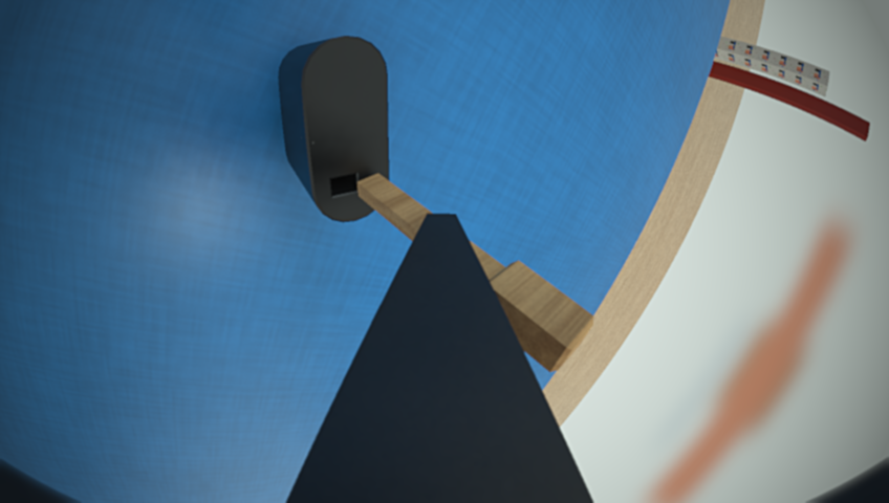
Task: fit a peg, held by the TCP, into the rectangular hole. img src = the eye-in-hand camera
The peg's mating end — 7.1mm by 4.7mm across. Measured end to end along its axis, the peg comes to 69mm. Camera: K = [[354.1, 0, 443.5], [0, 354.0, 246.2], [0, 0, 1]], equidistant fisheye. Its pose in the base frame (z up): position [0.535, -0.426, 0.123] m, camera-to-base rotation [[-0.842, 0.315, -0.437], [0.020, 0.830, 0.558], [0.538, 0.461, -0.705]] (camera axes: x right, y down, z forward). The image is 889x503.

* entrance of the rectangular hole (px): (344, 185)
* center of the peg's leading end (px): (367, 184)
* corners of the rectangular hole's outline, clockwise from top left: (330, 179), (356, 173), (358, 191), (332, 196)
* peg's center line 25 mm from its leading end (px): (425, 229)
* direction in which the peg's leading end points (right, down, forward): [-0.68, -0.54, 0.49]
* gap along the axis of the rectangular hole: 2.5 mm
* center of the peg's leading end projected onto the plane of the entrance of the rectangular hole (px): (364, 181)
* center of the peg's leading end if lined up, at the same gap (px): (347, 188)

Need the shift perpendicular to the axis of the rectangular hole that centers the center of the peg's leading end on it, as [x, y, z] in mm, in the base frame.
[6.1, -0.5, 0.0]

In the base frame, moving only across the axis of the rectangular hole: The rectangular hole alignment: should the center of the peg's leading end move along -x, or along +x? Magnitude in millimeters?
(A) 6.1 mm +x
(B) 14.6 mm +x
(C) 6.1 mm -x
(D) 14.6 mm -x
A

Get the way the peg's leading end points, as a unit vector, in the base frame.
[0.19, -0.19, -0.96]

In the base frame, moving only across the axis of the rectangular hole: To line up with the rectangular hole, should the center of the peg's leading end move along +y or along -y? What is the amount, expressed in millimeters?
0.5 mm -y

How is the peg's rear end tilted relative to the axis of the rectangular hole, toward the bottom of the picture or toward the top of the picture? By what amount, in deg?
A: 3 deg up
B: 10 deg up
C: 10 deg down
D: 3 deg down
C

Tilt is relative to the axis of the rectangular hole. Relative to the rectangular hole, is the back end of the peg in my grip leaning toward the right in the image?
Yes

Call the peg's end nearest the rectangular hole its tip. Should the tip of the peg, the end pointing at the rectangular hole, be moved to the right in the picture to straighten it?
Yes

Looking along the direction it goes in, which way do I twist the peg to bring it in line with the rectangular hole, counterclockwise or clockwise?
Twist it 6° clockwise.

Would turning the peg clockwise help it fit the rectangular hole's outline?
Yes.

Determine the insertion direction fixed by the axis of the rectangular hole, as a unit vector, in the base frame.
[0.00, 0.00, -1.00]
